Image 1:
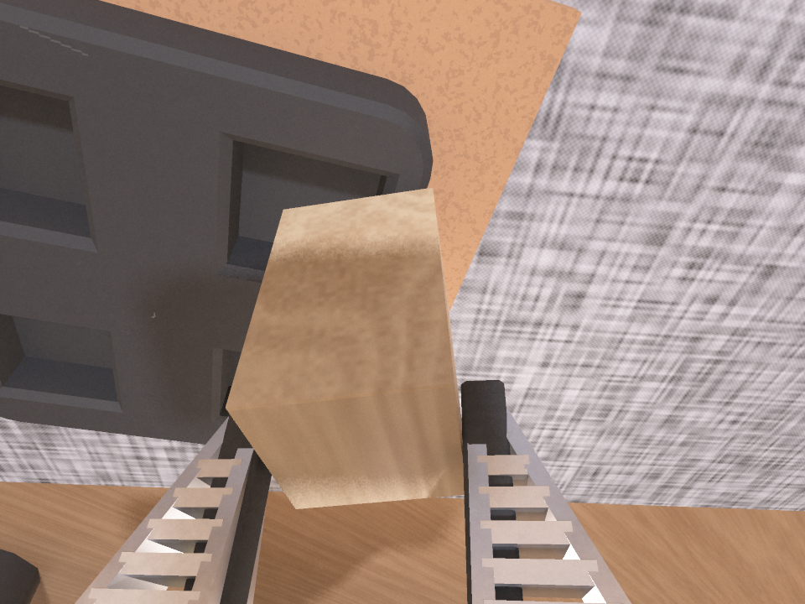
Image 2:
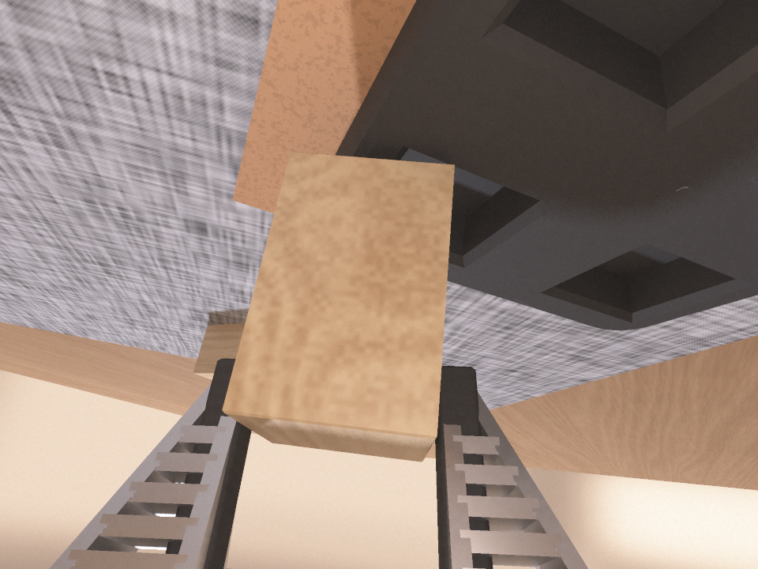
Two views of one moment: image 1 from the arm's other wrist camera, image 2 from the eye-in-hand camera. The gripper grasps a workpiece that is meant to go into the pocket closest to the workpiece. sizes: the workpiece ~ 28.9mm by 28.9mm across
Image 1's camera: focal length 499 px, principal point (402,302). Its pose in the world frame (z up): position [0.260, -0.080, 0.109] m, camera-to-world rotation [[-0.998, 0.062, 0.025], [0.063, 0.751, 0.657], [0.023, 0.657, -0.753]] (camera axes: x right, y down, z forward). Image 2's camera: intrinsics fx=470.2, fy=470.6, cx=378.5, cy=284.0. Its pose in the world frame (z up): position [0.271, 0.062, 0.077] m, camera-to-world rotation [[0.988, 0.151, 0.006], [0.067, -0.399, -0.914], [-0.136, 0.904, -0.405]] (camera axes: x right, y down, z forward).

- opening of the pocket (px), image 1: (300,228)
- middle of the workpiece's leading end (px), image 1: (372,257)
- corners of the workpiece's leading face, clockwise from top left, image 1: (283,208), (432,186), (447,298), (323,314)
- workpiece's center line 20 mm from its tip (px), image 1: (368,326)
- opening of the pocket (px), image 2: (439,218)
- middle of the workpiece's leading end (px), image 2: (374,205)
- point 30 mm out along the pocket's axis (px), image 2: (426,351)
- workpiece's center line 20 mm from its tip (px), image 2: (360,294)
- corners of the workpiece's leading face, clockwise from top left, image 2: (290,150), (454,163), (439,249), (314,237)
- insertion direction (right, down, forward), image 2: [0.14, -0.90, 0.40]
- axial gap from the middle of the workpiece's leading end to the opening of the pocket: 3 mm
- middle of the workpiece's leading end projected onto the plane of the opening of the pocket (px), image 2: (376,192)
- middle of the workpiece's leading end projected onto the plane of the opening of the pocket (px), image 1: (372,247)
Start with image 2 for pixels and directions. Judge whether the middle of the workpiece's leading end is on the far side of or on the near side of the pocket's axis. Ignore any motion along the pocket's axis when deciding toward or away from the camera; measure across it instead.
near side
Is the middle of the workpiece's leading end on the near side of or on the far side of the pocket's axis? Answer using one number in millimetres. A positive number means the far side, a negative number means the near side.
-7
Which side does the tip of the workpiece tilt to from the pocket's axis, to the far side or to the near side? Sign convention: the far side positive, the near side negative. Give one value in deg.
+2
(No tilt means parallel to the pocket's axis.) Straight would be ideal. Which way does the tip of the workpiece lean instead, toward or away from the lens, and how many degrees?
Away from the lens, 2°
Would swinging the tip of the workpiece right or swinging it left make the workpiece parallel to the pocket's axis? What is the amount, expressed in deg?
right, 1 degree
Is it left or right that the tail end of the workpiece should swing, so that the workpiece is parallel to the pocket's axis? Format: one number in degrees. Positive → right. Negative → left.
-1
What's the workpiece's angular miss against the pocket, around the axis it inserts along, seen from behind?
24 degrees counterclockwise
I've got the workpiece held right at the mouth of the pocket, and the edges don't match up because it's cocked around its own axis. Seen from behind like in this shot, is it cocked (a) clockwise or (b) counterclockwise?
b
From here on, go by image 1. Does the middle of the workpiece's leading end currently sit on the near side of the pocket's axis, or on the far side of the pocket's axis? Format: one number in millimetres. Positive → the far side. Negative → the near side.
+2
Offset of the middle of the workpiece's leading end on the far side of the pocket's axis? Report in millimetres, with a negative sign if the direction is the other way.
+2
